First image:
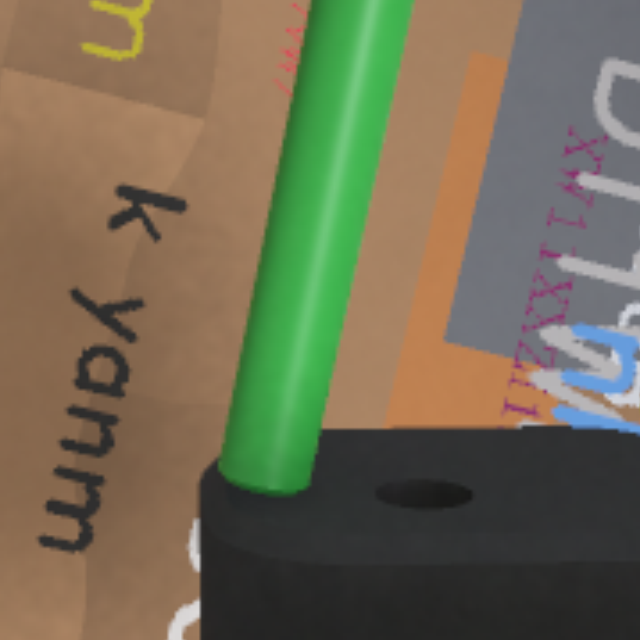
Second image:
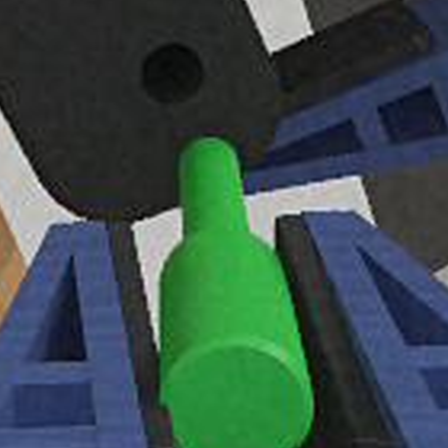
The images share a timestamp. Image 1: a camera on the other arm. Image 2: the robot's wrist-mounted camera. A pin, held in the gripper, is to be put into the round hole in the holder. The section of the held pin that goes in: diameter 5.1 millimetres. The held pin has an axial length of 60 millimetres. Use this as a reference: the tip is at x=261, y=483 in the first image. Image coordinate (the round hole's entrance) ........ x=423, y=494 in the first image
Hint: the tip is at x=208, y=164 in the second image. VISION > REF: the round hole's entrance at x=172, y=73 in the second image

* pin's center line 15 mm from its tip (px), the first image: x=319, y=204
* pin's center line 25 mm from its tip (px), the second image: x=217, y=242
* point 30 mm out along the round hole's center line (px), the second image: x=215, y=220
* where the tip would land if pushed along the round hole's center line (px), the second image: x=207, y=162
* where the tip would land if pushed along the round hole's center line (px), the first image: x=261, y=493
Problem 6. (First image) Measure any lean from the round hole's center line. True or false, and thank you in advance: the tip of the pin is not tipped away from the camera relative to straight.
True
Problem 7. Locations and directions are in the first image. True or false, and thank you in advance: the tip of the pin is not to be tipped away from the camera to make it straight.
False
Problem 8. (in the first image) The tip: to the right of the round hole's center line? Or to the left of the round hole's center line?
left
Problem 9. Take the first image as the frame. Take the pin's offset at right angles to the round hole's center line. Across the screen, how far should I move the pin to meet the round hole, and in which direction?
8.9 mm to the right
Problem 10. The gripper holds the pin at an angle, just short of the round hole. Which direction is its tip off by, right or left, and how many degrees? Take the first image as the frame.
Left, 11.0 degrees
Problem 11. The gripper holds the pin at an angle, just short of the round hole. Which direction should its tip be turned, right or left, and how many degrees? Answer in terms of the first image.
Right, 11.0 degrees
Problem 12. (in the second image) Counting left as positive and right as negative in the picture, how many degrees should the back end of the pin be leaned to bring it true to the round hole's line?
-2.5°
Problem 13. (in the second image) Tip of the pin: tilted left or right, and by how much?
Right by 2.5°
